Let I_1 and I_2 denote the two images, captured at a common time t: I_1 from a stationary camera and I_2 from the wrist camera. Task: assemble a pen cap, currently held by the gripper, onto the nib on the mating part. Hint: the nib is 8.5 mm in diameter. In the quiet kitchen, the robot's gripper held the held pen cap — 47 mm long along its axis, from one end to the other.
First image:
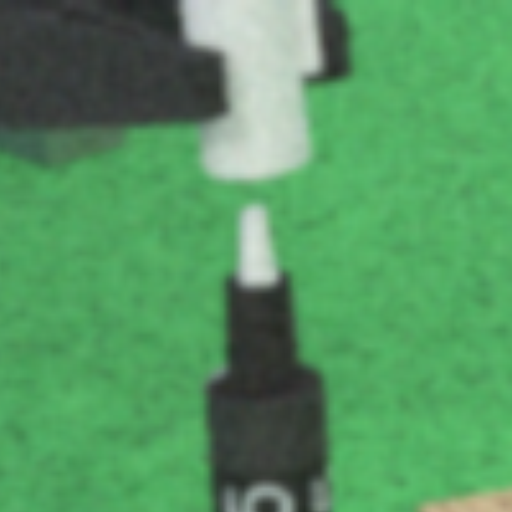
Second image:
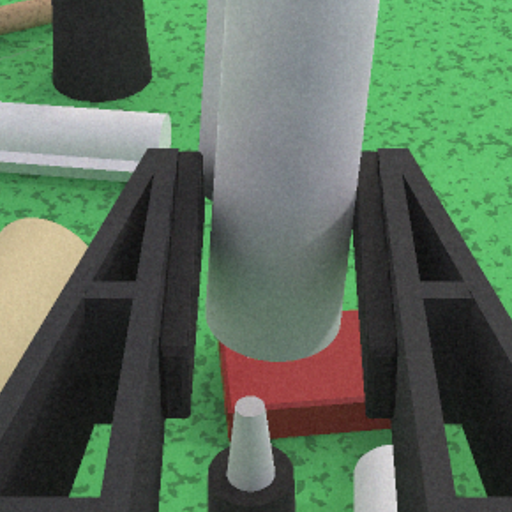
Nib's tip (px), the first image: x=253, y=211
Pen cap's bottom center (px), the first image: x=257, y=161
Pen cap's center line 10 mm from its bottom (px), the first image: x=245, y=72
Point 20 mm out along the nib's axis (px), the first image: x=242, y=31
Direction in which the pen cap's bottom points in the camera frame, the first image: [0.11, 0.82, 0.56]
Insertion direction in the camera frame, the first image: [0.05, 0.85, 0.52]
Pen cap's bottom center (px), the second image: x=272, y=317
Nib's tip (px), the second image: x=250, y=406
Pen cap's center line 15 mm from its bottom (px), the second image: x=286, y=173
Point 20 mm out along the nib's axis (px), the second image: x=247, y=216
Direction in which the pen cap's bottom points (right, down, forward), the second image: [-0.08, 0.89, 0.45]
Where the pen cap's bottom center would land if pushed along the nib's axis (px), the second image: x=273, y=378
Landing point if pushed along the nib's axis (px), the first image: x=260, y=222
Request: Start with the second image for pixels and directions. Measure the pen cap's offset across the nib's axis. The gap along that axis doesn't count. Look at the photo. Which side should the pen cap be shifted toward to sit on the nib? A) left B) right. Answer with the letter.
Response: A
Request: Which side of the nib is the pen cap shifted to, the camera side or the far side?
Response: The far side, 3.5 mm.
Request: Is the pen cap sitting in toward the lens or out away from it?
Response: out
